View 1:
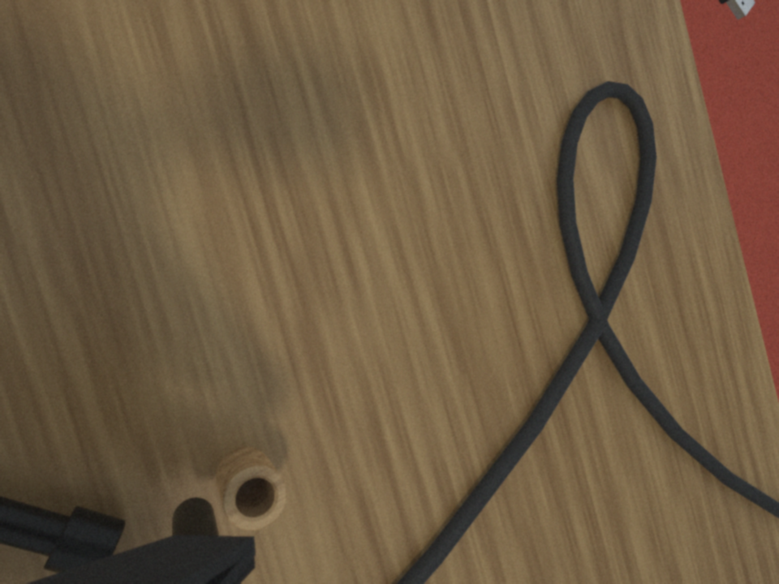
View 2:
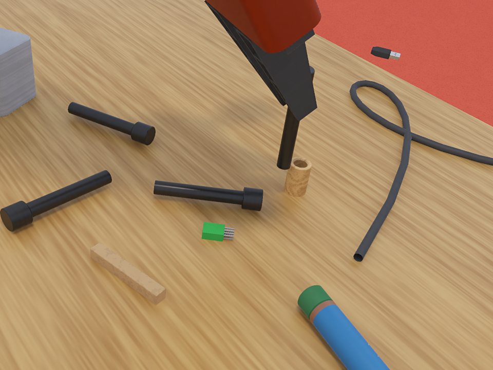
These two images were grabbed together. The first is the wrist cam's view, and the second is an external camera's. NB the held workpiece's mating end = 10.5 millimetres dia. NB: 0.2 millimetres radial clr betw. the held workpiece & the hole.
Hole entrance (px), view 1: (255, 498)
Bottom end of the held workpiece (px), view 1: (193, 517)
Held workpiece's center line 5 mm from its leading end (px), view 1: (194, 524)
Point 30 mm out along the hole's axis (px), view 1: (275, 538)
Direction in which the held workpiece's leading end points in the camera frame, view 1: [-0.38, 0.06, 0.92]
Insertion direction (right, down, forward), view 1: [-0.38, 0.06, 0.92]
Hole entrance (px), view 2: (300, 163)
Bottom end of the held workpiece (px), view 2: (283, 165)
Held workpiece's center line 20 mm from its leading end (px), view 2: (287, 143)
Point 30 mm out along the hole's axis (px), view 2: (308, 129)
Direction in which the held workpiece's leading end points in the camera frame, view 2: [-0.13, 0.80, 0.59]
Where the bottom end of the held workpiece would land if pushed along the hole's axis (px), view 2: (283, 167)
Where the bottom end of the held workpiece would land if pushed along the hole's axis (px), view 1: (193, 515)
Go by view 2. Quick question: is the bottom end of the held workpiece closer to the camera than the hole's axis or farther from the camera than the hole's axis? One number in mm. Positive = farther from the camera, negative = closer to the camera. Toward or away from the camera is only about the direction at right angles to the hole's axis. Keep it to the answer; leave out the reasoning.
-11
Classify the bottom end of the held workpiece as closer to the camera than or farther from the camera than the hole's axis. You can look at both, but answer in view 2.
Closer
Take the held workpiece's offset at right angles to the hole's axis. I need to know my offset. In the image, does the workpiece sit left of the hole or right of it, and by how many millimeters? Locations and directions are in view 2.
Left of it, 12 mm
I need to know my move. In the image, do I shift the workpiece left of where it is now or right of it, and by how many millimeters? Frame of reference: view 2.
Right of it, 12 mm
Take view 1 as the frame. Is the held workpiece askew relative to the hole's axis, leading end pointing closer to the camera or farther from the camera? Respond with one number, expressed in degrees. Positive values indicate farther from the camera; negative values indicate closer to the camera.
0.0
